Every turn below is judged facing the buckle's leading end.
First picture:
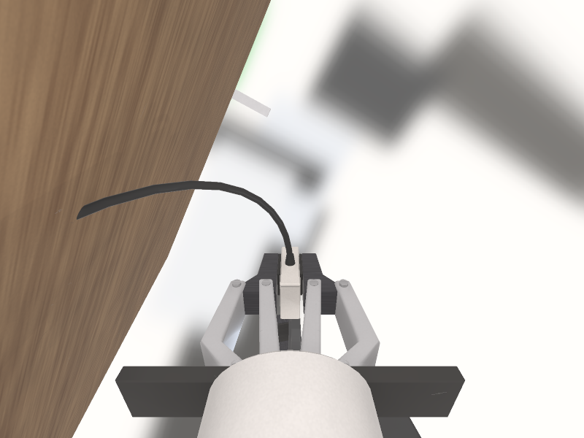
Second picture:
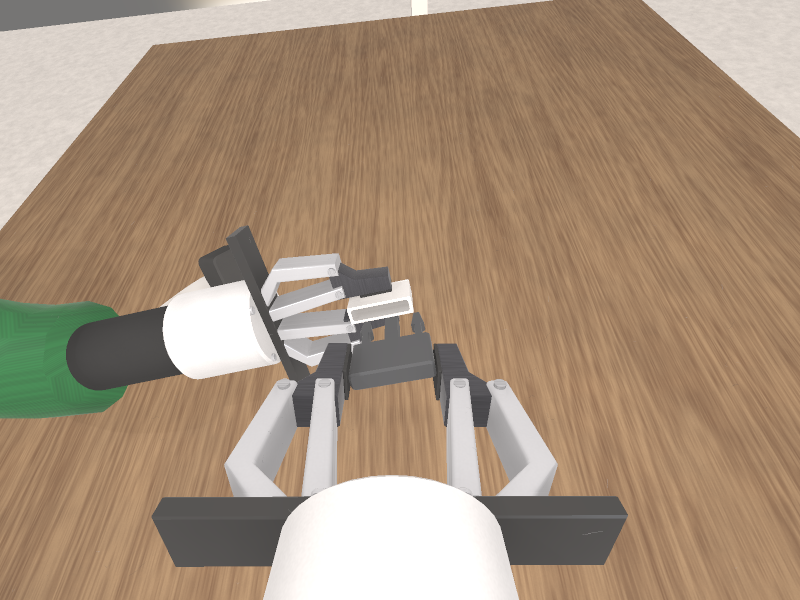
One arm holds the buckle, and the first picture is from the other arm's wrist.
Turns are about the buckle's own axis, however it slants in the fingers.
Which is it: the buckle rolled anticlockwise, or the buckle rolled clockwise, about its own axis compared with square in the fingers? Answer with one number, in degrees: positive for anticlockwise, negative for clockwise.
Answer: -12
